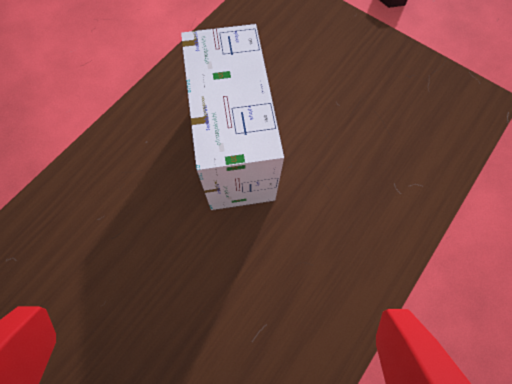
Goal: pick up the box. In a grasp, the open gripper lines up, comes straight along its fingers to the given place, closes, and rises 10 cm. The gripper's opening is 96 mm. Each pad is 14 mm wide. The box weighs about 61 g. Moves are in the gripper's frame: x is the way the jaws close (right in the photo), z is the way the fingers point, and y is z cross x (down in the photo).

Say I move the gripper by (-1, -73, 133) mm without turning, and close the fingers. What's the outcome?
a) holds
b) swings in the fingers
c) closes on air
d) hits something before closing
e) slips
c

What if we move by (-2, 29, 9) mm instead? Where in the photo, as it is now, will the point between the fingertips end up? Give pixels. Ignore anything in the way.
(215, 359)

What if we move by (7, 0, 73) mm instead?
(244, 196)

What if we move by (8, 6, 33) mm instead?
(245, 263)

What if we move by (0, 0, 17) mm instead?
(220, 281)

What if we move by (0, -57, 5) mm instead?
(207, 132)

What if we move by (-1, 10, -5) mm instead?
(212, 358)
